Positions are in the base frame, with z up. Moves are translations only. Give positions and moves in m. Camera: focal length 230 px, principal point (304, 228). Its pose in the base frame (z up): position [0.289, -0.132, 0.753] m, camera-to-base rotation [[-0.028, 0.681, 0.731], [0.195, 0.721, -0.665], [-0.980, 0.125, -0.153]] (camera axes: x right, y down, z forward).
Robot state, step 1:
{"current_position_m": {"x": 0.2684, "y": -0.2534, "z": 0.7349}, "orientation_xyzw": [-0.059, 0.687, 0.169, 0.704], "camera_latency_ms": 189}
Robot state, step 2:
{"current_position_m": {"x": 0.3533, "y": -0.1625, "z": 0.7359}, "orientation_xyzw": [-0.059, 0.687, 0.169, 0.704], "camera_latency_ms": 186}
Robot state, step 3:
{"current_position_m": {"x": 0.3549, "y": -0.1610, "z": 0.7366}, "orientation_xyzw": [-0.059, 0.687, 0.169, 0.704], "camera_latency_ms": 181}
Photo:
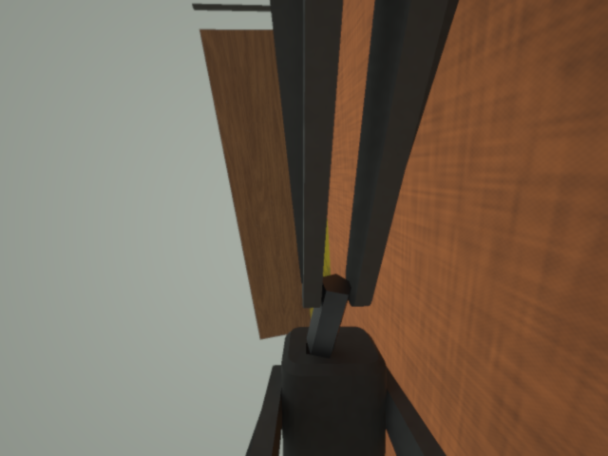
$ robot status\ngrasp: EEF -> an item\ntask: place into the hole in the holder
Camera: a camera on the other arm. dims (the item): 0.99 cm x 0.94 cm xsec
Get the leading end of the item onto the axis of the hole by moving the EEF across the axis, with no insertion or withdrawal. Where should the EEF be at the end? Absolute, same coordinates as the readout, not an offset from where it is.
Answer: {"x": 0.3563, "y": -0.1625, "z": 0.7368}
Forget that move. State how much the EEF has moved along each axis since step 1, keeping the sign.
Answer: {"x": 0.0865, "y": 0.0924, "z": 0.0017}
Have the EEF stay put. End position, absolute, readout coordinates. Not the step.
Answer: {"x": 0.3549, "y": -0.1610, "z": 0.7366}
